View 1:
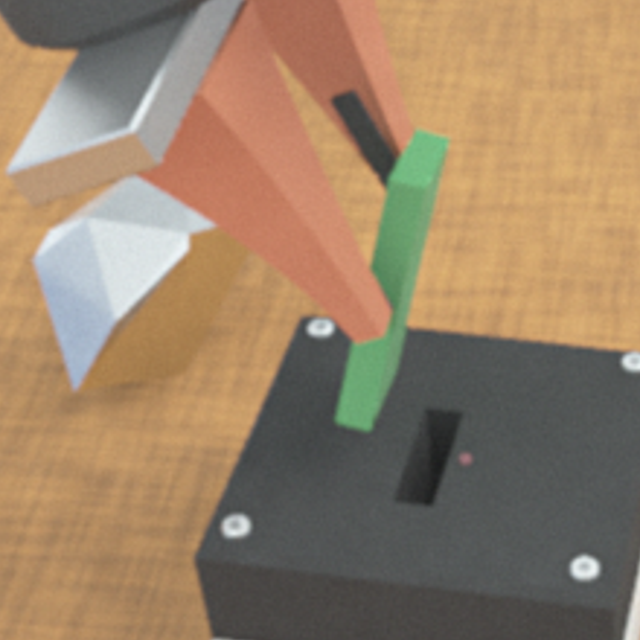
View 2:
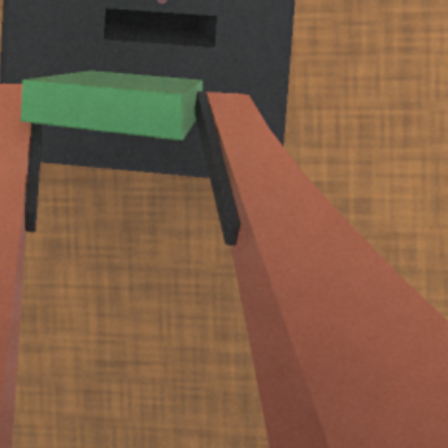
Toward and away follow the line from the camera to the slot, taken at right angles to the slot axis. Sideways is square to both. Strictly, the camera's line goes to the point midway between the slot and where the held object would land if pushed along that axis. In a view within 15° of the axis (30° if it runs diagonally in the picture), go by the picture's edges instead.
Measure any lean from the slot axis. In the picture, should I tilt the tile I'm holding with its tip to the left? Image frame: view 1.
No
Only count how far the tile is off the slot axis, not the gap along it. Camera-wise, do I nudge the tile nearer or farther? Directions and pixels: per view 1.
nearer
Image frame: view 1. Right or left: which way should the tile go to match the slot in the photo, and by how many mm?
Right, 9 mm
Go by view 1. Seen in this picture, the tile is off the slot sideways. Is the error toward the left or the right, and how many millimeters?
Toward the left, 9 mm
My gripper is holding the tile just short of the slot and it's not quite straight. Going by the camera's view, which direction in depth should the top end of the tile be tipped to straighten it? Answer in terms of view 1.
Toward the camera
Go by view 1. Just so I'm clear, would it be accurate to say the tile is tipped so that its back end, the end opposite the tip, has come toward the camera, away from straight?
No
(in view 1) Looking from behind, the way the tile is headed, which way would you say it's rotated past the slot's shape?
Counterclockwise.
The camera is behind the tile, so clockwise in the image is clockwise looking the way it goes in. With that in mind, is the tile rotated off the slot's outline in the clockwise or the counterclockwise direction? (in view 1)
It's rotated off in the counterclockwise direction.
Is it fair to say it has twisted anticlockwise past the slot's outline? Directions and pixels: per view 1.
Yes
